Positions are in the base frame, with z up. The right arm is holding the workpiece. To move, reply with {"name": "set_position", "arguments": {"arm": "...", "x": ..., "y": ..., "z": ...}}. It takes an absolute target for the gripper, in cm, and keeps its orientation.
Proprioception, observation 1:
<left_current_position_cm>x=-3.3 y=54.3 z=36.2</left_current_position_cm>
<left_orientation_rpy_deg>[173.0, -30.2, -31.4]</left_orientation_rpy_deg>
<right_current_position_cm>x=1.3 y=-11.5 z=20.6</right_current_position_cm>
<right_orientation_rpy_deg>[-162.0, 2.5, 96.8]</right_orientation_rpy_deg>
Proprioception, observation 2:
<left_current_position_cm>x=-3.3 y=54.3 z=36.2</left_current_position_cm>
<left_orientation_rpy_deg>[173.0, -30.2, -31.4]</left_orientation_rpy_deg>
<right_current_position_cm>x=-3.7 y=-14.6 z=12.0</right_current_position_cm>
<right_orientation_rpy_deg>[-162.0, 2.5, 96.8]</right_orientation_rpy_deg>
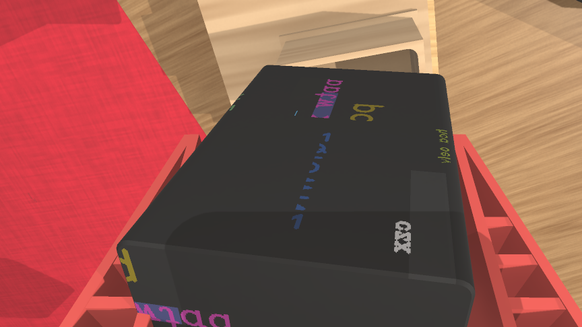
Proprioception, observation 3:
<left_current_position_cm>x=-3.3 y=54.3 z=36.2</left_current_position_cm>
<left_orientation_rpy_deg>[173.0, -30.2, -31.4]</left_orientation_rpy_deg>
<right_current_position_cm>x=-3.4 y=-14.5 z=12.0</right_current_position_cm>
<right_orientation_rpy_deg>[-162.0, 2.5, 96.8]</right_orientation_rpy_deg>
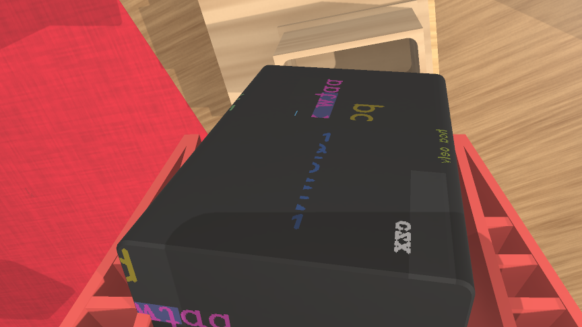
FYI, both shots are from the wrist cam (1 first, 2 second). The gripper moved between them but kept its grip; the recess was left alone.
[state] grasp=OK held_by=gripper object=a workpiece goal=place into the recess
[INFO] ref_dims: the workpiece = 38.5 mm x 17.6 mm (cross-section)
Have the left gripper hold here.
{"name": "set_position", "arguments": {"arm": "left", "x": -3.3, "y": 54.3, "z": 36.2}}
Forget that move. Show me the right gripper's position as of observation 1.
x=1.3 y=-11.5 z=20.6
